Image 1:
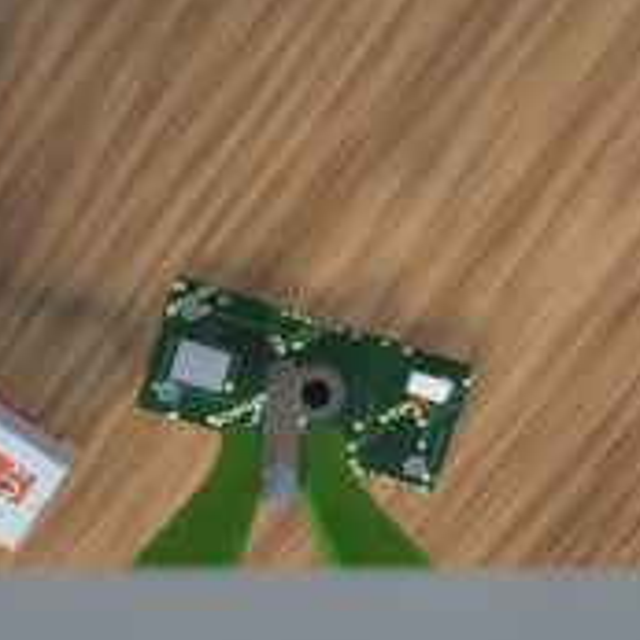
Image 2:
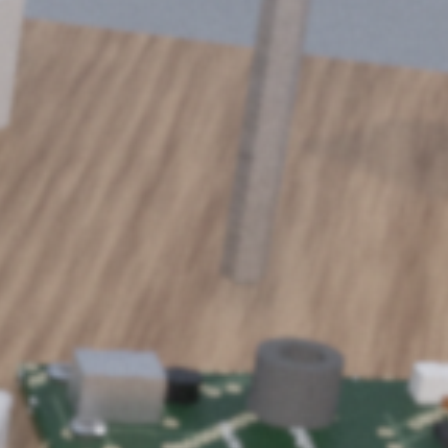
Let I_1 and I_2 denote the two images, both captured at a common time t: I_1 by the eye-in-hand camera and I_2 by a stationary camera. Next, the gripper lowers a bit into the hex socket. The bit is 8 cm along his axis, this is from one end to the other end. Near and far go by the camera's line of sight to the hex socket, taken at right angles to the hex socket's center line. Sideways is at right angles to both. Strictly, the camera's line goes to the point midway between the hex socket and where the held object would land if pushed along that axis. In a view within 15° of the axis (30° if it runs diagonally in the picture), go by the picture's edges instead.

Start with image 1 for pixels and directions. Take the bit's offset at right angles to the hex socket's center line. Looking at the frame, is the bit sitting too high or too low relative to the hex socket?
Too high

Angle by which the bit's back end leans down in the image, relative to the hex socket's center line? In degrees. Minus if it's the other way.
-0.1
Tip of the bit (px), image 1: (283, 372)
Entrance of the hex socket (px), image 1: (316, 394)
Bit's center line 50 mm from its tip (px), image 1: (282, 433)
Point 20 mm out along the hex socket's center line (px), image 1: (319, 416)
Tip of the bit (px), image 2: (242, 277)
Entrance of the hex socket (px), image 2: (300, 354)
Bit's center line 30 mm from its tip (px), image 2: (276, 61)
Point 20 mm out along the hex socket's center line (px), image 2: (325, 213)
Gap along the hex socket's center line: 9.0 mm
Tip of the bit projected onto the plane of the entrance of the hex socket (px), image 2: (231, 339)
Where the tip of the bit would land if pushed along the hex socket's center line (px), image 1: (283, 363)

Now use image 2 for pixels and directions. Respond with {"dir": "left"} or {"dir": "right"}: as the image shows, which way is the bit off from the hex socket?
{"dir": "left"}

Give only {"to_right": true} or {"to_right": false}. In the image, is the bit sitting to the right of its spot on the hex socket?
{"to_right": false}
